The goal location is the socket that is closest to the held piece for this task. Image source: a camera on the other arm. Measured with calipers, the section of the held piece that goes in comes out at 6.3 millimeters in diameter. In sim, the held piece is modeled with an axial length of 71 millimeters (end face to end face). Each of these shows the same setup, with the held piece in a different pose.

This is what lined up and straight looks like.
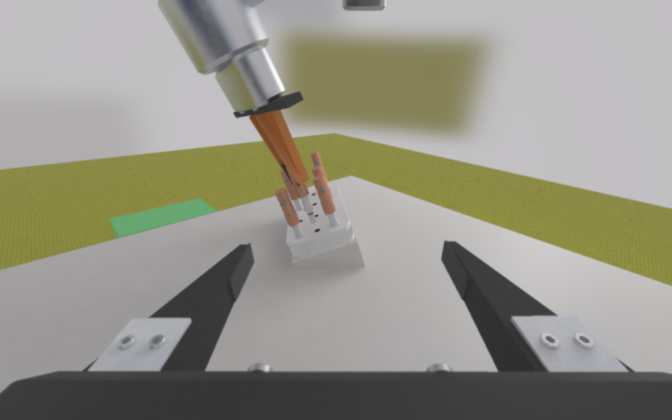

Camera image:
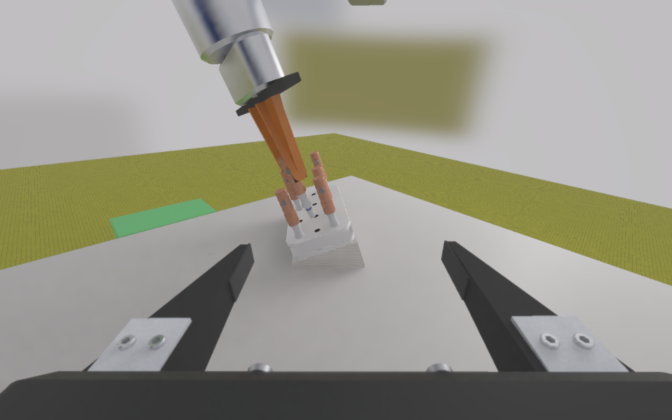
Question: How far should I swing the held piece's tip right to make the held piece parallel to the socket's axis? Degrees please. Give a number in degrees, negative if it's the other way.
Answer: -4

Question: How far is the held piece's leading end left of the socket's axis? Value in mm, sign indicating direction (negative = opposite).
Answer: -0.8

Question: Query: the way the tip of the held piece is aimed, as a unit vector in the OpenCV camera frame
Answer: [0.32, 0.75, 0.58]

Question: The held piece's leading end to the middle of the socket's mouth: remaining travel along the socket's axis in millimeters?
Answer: 16.7 mm

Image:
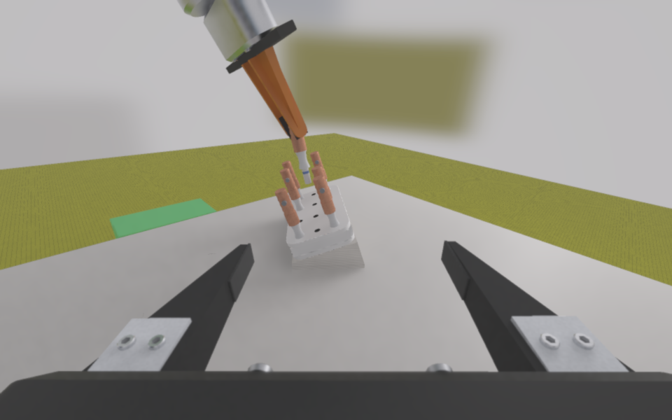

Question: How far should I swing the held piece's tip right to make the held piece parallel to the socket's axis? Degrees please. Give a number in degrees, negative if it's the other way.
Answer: +7

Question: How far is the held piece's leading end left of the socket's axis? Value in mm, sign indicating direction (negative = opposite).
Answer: -8.9

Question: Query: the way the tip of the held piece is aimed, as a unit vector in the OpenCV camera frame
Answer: [0.19, 0.91, 0.38]

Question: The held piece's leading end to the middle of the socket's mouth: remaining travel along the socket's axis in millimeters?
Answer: 51.0 mm

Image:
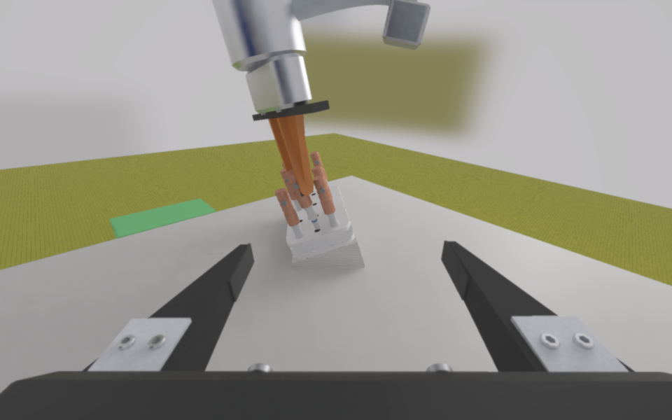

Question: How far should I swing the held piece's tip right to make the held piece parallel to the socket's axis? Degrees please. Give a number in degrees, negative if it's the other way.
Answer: -4

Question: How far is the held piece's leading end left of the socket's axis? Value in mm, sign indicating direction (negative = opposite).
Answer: -1.8

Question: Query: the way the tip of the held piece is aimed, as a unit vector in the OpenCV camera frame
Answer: [0.31, 0.75, 0.59]

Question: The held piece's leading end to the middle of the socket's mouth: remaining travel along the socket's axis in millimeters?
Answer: 1.8 mm

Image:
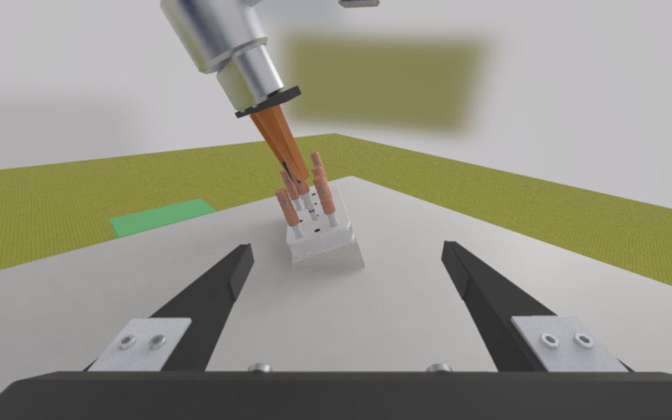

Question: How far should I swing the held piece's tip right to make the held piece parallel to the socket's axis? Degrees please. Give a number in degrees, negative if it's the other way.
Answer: -1

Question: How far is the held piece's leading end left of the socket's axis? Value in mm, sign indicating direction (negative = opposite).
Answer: -2.2

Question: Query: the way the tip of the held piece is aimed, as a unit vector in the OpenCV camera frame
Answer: [0.31, 0.86, 0.41]

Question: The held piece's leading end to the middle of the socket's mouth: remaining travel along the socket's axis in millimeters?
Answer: 12.1 mm

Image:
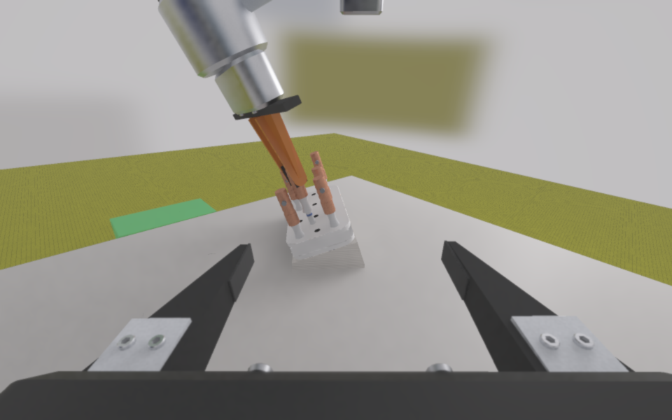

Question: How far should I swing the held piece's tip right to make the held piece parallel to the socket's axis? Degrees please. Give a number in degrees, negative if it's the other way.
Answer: 0

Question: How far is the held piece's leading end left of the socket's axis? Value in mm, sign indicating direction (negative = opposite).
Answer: +1.6

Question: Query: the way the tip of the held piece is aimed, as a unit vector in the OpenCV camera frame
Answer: [0.29, 0.85, 0.44]

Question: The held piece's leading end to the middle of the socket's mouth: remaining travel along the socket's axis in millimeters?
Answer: 8.9 mm

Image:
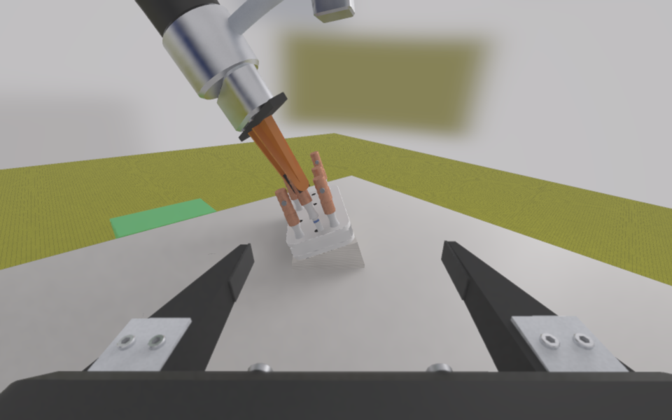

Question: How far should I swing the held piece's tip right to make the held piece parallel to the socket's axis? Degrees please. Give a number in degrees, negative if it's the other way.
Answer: -6

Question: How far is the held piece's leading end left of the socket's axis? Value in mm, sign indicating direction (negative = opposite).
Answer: -3.7

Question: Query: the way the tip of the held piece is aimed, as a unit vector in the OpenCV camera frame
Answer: [0.42, 0.87, 0.26]

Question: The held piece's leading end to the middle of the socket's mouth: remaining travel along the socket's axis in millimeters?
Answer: 2.7 mm

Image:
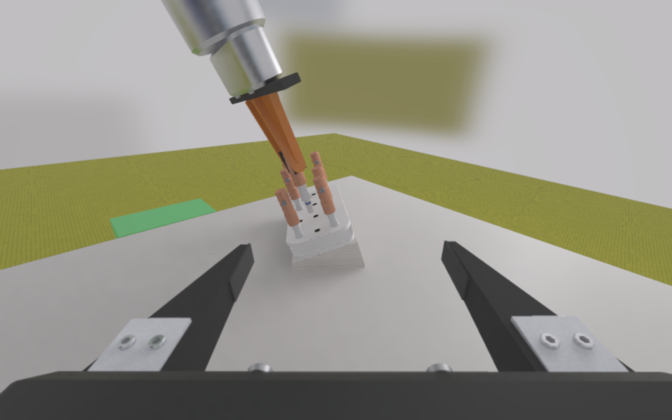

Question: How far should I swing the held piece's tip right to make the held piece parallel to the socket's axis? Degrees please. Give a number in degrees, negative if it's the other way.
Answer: 0

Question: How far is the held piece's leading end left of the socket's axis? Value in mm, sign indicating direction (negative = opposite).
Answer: -1.3

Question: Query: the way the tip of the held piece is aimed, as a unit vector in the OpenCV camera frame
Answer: [0.28, 0.85, 0.45]

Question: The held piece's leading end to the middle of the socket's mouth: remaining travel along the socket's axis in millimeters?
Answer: 22.6 mm
